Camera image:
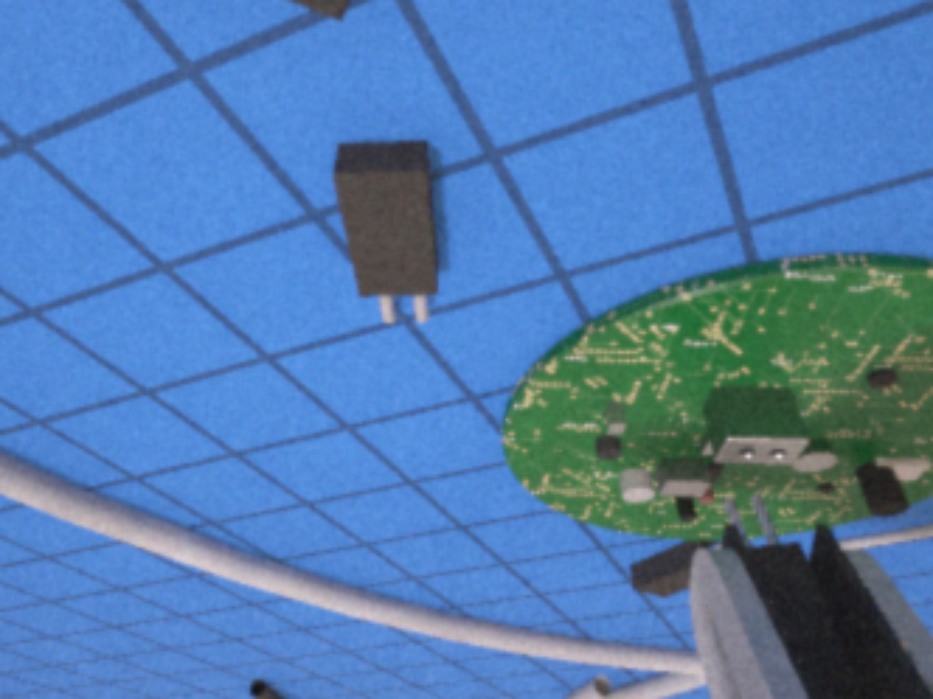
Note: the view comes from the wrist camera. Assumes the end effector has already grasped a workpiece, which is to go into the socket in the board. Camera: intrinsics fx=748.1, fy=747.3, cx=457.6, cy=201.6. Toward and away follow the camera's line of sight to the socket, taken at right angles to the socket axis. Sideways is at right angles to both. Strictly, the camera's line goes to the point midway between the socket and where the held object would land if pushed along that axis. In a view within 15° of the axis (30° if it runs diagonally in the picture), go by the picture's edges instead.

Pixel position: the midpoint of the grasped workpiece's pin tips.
(742, 498)
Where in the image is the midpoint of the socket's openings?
(761, 453)
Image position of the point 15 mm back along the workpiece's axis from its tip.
(775, 590)
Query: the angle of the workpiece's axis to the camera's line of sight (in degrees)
71
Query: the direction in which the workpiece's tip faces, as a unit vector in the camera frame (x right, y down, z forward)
[-0.10, -0.71, 0.70]
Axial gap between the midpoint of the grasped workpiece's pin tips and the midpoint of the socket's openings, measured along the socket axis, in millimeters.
1.9 mm
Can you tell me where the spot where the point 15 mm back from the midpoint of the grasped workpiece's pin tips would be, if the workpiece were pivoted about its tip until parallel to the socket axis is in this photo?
(766, 590)
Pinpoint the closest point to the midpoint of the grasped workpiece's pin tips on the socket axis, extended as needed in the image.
(765, 464)
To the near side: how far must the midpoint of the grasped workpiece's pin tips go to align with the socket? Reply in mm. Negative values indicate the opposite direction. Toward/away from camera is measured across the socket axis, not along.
11.8
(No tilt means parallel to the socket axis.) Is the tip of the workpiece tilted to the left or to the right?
The tip is tilted to the left.
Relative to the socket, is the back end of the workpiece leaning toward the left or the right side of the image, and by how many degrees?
Toward the right side, 5 degrees
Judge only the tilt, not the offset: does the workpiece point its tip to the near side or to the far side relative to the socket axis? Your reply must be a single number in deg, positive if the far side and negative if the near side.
-3
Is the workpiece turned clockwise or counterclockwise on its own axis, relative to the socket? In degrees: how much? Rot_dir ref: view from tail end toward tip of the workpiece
Can't tell exactly from this view: probably between 13 degrees clockwise and 18 degrees counterclockwise. A closer look or another angle would help.
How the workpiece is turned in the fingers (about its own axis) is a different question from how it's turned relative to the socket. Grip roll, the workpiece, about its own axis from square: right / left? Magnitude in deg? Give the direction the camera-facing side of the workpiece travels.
Hard to tell from this view: somewhere between 22 degrees left and 9 degrees right. A closer look or another angle would help.
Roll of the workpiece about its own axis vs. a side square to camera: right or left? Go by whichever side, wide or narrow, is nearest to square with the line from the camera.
Right
